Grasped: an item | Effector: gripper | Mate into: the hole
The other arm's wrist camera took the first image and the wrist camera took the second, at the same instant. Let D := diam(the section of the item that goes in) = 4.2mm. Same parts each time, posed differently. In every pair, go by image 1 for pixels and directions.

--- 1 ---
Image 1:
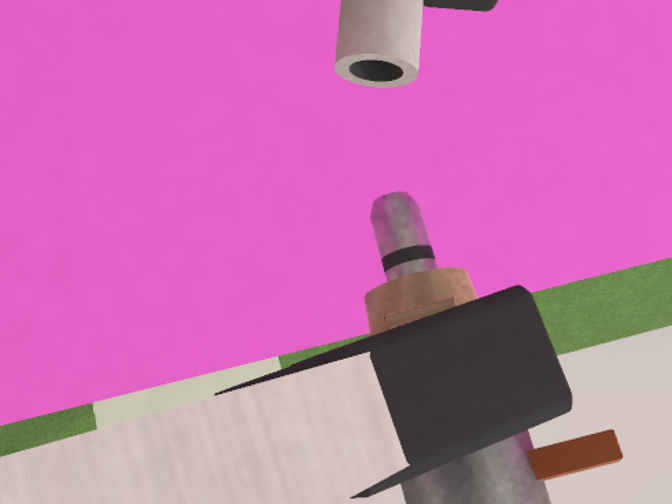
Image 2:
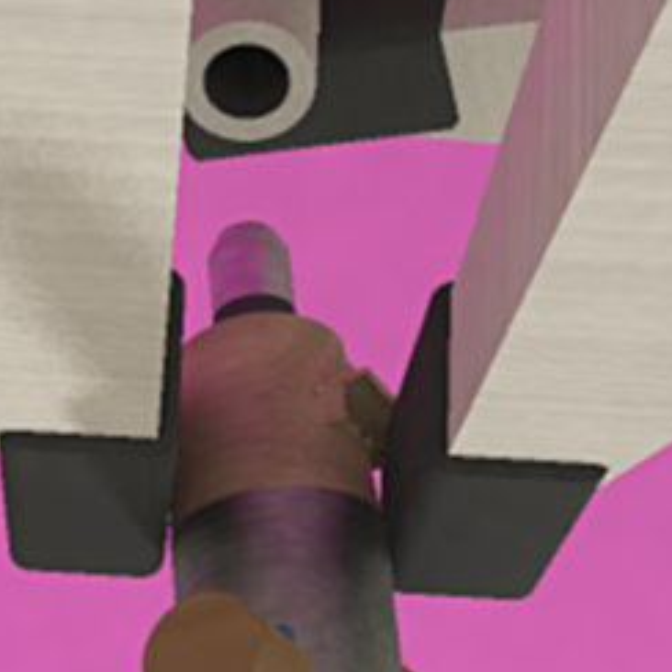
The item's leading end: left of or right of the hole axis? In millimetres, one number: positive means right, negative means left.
2.1
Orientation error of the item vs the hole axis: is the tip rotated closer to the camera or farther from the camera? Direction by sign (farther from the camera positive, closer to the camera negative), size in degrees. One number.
1.3
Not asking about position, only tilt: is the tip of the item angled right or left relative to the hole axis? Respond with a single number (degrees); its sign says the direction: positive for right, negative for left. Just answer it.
-19.4
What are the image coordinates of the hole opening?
(376, 71)
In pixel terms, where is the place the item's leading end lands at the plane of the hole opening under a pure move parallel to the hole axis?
(399, 73)

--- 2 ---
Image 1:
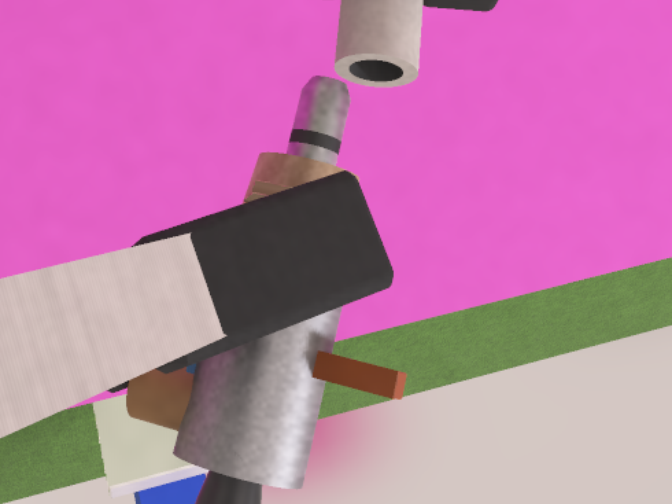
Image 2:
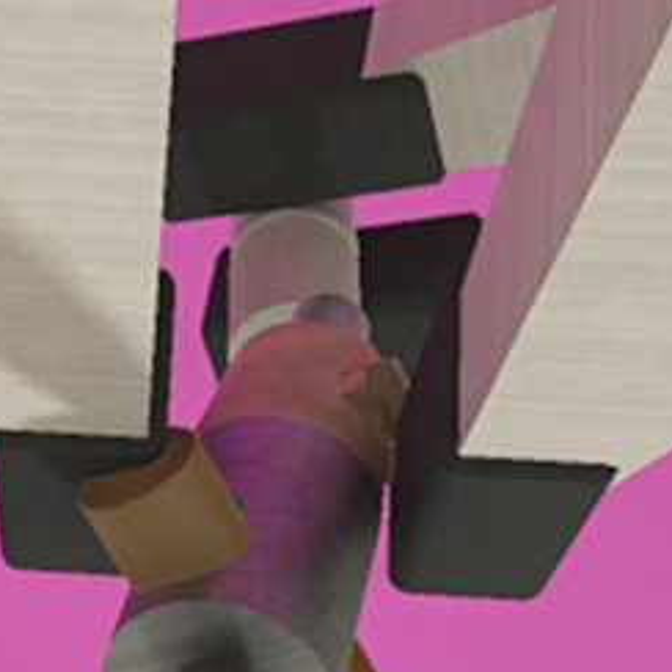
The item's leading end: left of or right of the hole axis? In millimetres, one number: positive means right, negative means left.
-3.9
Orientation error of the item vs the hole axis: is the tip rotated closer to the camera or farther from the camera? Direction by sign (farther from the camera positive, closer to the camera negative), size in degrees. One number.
-8.7
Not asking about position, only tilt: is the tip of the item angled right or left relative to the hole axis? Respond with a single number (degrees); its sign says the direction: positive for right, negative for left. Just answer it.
7.4
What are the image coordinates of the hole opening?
(376, 71)
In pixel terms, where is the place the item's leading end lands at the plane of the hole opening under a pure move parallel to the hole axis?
(332, 52)

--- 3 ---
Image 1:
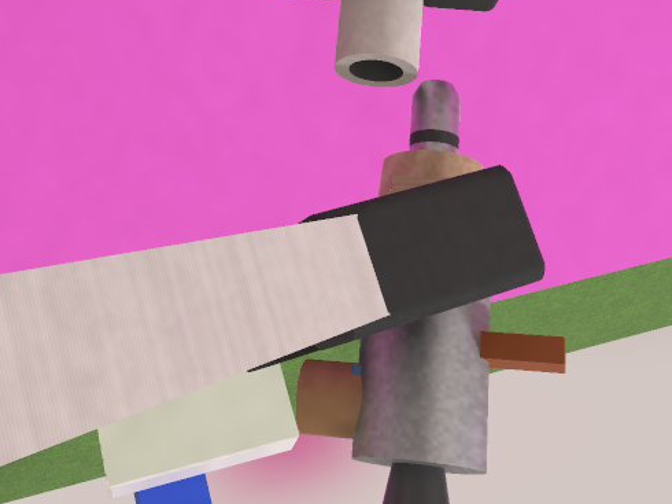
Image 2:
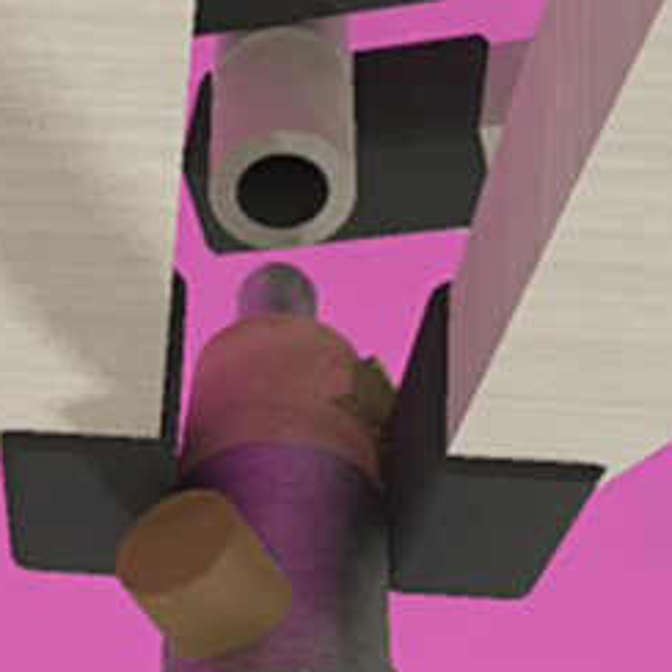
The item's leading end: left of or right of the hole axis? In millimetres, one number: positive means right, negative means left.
5.4
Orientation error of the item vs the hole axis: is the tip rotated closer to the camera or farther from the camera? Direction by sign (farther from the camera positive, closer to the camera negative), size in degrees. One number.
-0.2
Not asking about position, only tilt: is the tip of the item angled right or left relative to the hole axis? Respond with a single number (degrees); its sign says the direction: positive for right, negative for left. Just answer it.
-0.5
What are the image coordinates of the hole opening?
(376, 71)
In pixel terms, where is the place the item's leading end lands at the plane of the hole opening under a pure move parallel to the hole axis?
(437, 84)
